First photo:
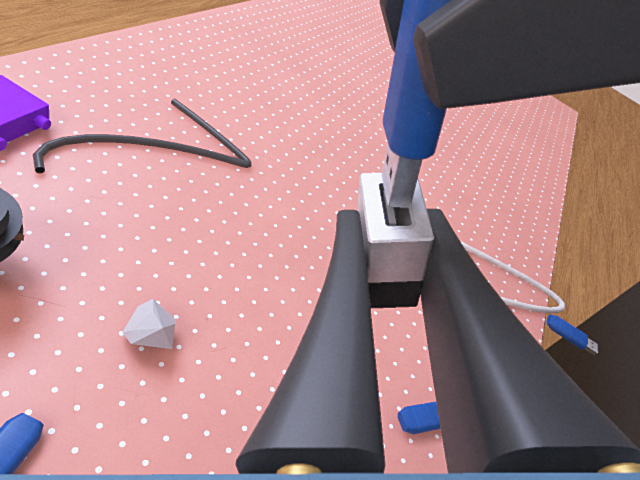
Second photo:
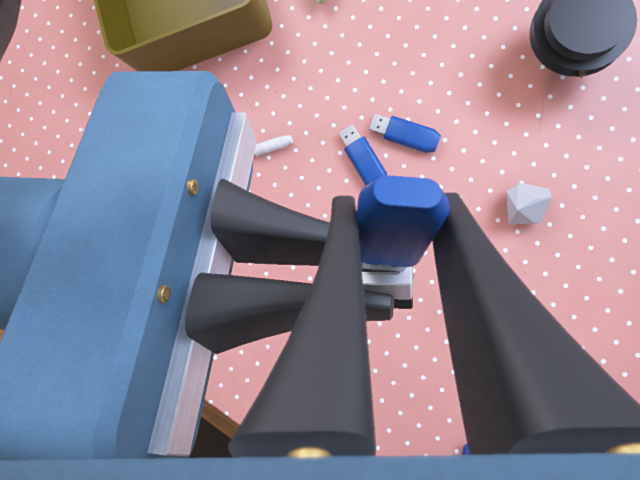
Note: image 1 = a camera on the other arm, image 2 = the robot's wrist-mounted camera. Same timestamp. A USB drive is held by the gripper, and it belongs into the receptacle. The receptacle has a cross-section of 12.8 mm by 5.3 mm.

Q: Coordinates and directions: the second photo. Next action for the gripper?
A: Tilt the USB drive's back end 7.7° left and 8.5° to the far side, pivoting on its tip. Shift the USB drive 2.1 mm left and 0.8 mm to the far side. Then push it straight in.
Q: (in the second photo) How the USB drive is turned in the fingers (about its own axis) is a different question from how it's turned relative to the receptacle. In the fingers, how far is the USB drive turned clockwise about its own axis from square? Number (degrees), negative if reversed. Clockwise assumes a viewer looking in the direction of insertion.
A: 6.6
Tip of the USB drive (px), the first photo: [395, 191]
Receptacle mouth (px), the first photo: [394, 203]
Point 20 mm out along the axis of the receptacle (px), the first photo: [405, 119]
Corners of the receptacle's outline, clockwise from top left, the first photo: [378, 183], [402, 182], [412, 225], [385, 226]
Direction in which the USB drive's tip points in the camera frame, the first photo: [-0.09, 0.78, 0.62]
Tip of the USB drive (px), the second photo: [383, 262]
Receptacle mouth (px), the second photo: [376, 263]
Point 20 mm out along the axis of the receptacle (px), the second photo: [369, 233]
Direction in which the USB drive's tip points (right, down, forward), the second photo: [0.04, 0.31, 0.95]
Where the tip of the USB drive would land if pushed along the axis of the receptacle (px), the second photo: [383, 264]
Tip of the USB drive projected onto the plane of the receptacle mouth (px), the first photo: [394, 196]
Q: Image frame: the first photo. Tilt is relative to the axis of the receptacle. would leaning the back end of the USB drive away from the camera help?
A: no
